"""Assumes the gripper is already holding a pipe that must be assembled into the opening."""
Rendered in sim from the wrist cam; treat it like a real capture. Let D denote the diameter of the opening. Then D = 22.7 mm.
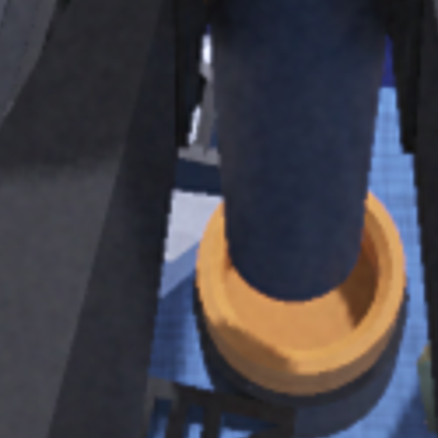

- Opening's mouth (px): (300, 264)
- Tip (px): (293, 234)
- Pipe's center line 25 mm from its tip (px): (295, 154)
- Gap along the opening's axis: 19.2 mm
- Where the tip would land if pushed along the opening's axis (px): (293, 279)
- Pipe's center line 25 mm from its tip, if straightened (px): (293, 163)
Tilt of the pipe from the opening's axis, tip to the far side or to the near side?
Near side
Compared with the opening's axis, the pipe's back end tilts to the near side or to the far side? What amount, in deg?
3 degrees to the far side
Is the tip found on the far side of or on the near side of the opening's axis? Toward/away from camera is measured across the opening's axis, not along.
Near side
